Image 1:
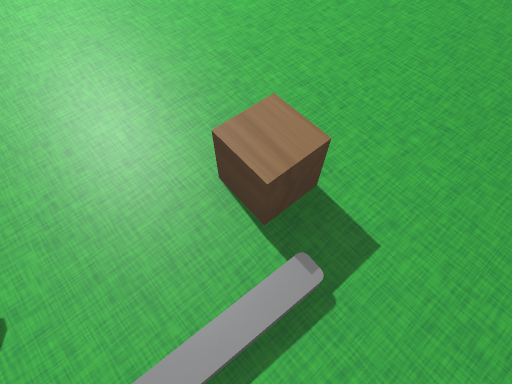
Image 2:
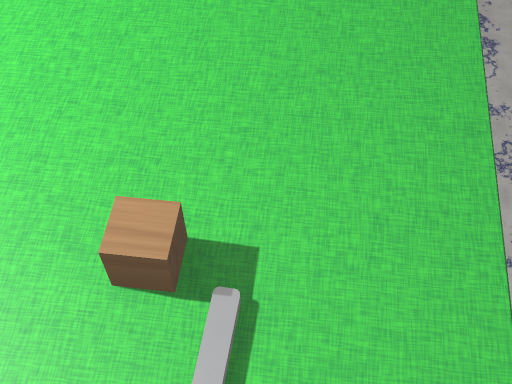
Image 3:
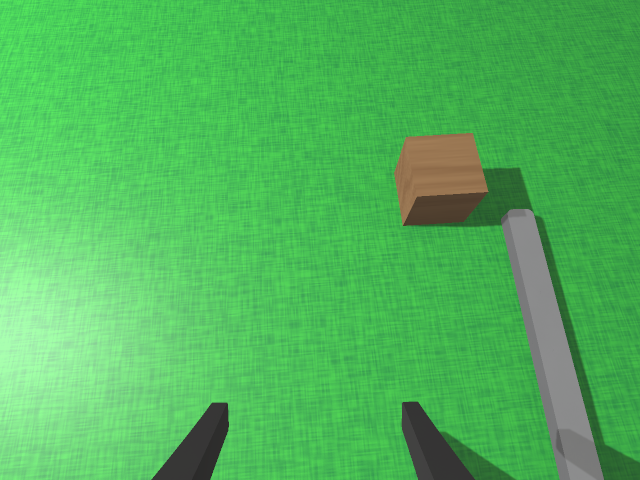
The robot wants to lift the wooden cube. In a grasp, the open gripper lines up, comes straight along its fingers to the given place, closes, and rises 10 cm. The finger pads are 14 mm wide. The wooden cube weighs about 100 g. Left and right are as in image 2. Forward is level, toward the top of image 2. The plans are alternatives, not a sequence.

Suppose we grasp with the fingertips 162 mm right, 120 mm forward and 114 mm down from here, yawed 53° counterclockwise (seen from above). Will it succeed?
No.

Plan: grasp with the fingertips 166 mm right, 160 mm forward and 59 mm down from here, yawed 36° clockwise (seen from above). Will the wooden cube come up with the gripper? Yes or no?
No

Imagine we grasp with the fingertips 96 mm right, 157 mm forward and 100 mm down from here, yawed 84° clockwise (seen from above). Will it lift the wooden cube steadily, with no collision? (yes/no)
no

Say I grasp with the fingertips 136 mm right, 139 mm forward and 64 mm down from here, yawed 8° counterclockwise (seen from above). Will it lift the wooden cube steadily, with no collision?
Yes.

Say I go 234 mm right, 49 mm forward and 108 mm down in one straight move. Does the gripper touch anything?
Yes

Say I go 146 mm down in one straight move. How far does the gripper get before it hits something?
About 117 mm
